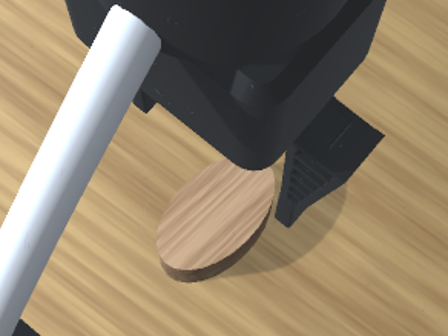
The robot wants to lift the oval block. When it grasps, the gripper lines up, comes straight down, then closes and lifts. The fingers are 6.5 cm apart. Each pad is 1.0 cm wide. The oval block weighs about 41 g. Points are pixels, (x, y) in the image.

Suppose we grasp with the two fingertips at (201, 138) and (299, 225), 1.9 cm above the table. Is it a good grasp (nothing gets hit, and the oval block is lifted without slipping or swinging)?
Yes
